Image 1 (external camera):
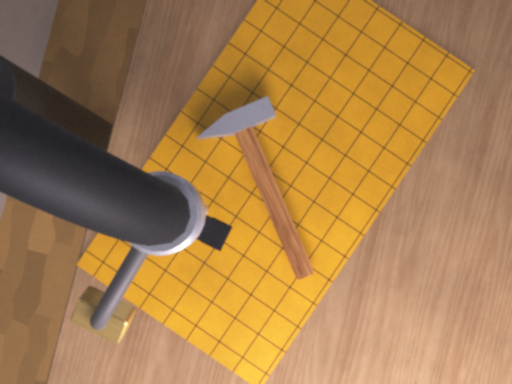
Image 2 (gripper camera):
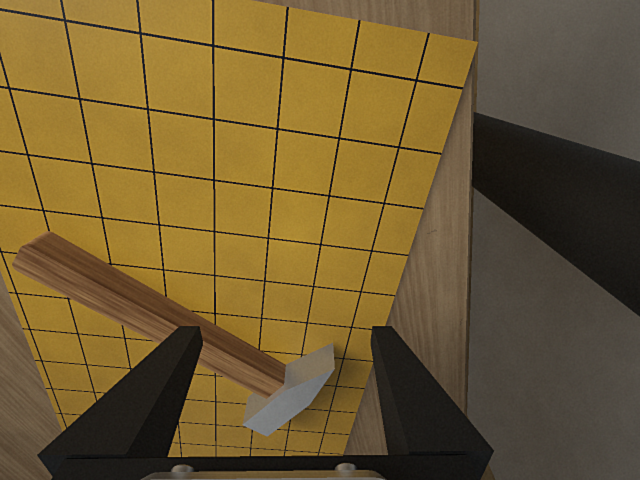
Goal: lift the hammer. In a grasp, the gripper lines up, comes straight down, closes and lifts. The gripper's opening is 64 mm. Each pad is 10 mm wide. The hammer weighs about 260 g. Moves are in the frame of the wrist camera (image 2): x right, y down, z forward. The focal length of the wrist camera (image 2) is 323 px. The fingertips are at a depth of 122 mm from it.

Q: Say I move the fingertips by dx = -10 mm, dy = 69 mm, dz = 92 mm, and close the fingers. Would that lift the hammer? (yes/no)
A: yes

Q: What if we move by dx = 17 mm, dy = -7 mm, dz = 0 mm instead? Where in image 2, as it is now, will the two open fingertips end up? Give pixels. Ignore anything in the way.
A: [246, 315] and [416, 315]

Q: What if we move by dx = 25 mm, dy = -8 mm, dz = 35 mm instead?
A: [278, 296] and [410, 296]

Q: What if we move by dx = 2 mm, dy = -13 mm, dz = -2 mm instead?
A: [206, 299] and [378, 299]

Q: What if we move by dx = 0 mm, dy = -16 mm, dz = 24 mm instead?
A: [221, 282] and [362, 282]

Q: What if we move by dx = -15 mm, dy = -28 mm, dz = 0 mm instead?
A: [160, 260] and [330, 260]

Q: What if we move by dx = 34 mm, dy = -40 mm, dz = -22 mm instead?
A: [284, 223] and [491, 224]

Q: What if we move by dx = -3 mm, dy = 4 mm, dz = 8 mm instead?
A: [200, 339] and [360, 338]
